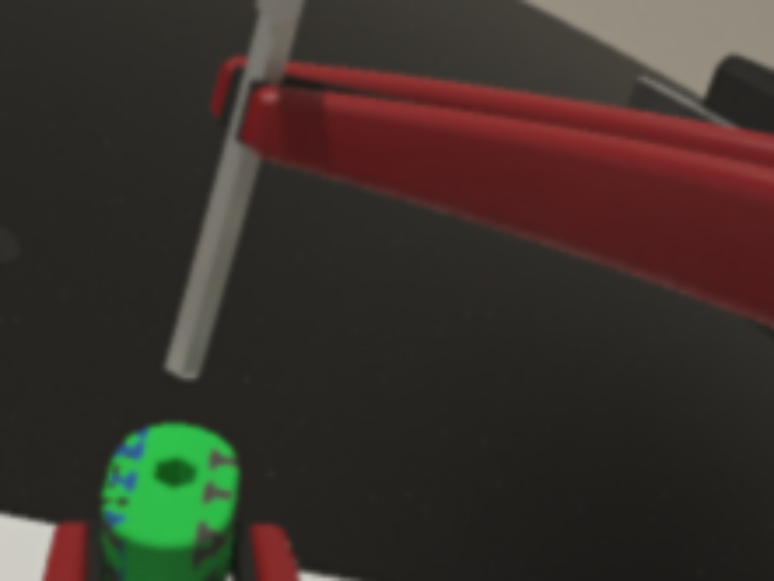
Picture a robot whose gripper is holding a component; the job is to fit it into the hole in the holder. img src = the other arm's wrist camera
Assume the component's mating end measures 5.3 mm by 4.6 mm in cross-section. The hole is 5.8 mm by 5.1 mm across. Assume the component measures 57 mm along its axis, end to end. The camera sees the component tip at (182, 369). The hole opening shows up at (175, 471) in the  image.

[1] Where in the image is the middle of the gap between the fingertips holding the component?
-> (235, 103)
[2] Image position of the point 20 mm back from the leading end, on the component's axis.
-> (219, 237)
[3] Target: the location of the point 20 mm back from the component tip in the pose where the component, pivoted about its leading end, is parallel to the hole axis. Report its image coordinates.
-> (186, 244)
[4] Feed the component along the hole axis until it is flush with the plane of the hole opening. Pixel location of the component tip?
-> (182, 375)
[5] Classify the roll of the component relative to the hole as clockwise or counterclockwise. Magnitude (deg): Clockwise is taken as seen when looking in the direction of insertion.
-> Unclear from this view: somewhere between 14° clockwise and 15° counterclockwise. I'd look again from closer, or from another side.
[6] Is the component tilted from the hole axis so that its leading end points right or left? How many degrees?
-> Left, 12°
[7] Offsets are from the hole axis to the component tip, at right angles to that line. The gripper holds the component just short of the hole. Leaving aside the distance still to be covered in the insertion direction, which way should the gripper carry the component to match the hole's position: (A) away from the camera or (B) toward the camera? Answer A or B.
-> B
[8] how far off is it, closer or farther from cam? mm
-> farther, 19.5 mm
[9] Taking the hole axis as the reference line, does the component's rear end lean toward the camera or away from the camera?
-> Away
